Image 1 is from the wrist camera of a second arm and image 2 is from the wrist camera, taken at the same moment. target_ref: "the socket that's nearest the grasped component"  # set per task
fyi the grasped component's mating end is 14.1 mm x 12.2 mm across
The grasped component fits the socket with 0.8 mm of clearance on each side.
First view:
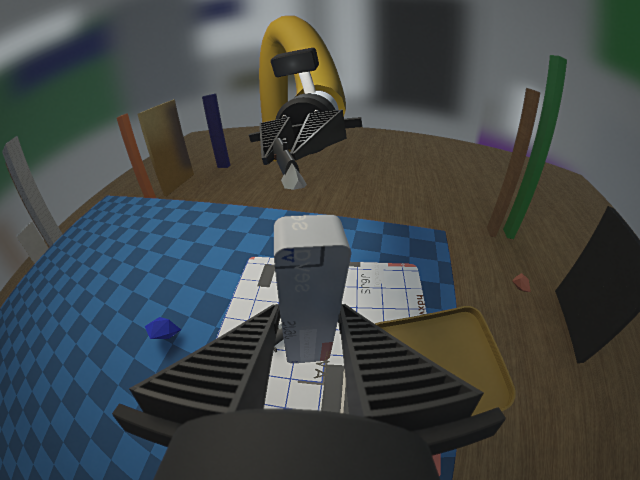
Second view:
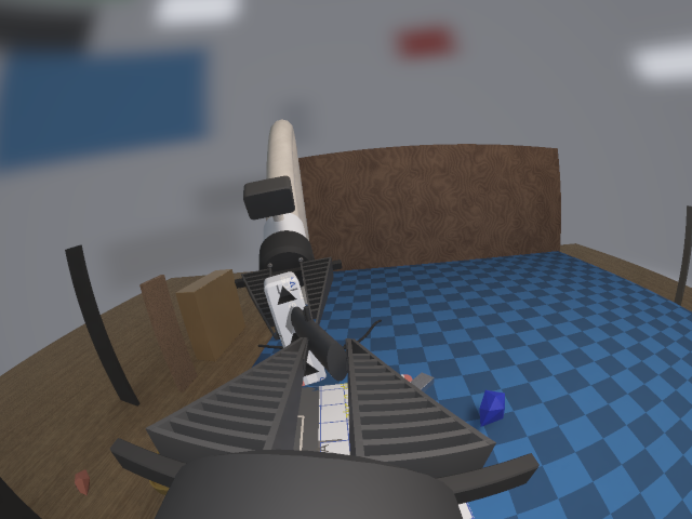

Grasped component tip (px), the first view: (298, 185)
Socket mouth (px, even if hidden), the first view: (305, 237)
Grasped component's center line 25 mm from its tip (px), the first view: (289, 169)
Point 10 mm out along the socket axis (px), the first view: (303, 224)
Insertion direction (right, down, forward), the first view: [0.14, 0.64, -0.75]
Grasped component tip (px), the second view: (291, 313)
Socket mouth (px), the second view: (285, 296)
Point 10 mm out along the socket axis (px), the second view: (286, 300)
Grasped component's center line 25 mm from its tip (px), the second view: (304, 327)
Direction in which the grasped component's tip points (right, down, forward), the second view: [-0.47, -0.14, 0.87]
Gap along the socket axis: 44 mm
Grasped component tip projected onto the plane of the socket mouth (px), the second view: (284, 293)
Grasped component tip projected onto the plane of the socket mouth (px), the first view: (305, 232)
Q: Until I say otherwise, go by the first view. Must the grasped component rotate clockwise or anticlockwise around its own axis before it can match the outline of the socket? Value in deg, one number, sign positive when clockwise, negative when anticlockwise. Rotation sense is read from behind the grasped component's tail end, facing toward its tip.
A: -3
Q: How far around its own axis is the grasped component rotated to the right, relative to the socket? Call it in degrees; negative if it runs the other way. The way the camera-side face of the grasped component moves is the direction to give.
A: -3
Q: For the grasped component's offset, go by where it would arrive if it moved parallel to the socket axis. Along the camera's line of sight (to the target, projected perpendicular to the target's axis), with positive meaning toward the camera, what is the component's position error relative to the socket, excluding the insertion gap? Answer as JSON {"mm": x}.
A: {"mm": 3}
